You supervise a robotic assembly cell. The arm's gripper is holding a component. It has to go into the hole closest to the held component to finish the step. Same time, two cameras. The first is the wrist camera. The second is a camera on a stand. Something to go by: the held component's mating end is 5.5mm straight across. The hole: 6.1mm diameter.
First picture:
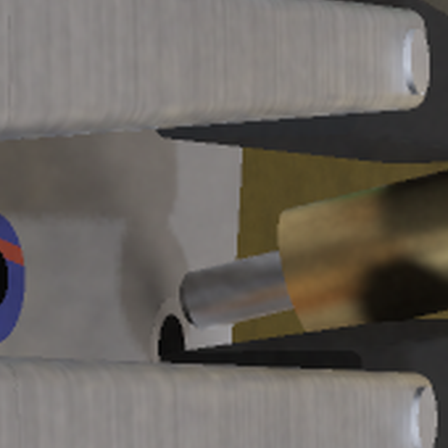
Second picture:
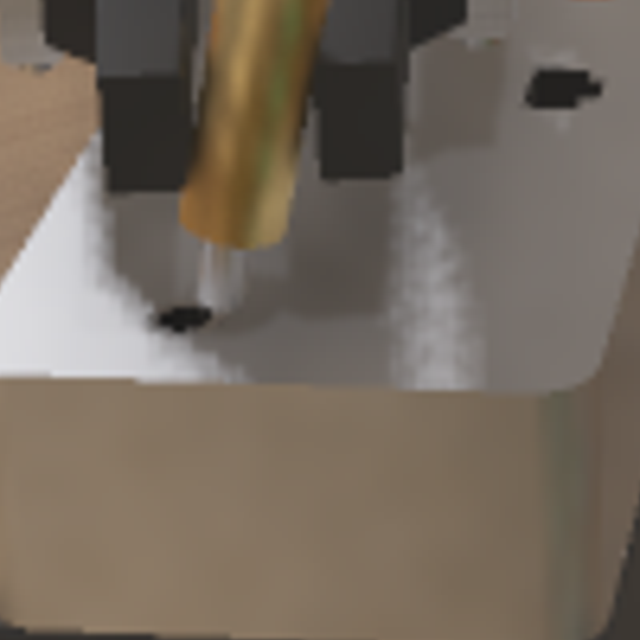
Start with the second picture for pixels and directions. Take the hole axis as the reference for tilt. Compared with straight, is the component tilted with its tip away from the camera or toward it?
It's tilted with its tip away from the camera.
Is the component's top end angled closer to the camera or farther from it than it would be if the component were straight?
It's angled closer to the camera.
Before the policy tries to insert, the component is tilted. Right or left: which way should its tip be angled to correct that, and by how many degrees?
Right, 12 degrees
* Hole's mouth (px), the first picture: (171, 347)
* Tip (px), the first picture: (187, 303)
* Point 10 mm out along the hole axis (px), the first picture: (278, 346)
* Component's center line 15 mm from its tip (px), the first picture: (346, 264)
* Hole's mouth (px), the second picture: (183, 319)
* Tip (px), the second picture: (217, 304)
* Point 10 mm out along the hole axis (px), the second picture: (177, 240)
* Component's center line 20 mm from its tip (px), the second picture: (245, 151)
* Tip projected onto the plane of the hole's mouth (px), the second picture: (218, 317)
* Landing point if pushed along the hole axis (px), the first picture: (170, 303)
